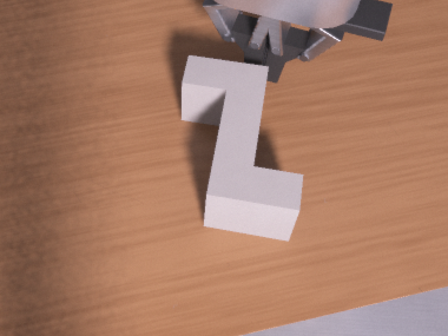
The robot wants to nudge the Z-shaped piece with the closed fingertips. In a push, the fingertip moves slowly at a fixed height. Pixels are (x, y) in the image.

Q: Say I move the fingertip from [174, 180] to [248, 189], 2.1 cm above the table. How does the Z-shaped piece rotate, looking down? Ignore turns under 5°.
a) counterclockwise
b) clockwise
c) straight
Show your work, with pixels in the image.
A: In the image, it goes mostly right.
The center of mass is at [236, 144]. Projected to the push's height, it's at [237, 140].
The push's line passes below the center of mass.
Pushing right, below the center of mass, turns it counterclockwise.
Answer: a
